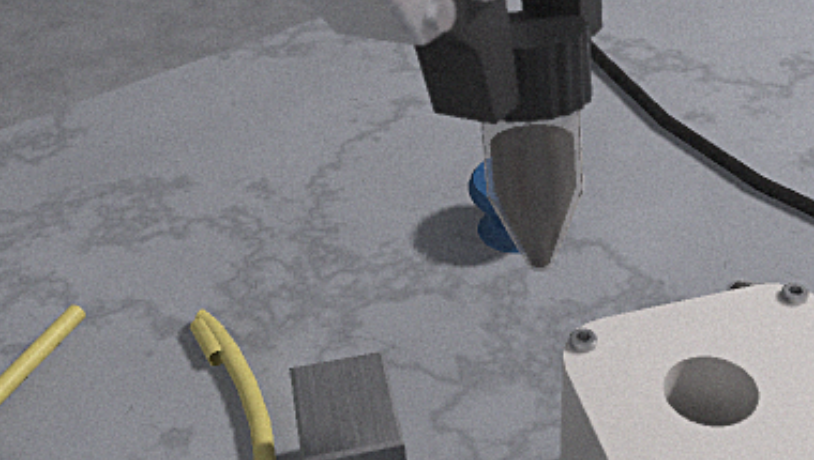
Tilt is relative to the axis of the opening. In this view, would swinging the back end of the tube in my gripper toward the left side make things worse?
Yes

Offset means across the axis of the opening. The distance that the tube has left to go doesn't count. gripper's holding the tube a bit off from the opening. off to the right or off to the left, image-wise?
to the left

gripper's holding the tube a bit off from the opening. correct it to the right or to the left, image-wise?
to the right

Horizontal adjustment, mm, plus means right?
32.6 mm

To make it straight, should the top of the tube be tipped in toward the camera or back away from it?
It should be tipped 10 degrees in toward the camera.

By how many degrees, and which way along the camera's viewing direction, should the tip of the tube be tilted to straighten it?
10° away from the camera

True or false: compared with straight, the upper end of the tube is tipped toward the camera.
False

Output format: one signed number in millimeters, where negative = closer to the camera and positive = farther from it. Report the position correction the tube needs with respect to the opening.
-4.7
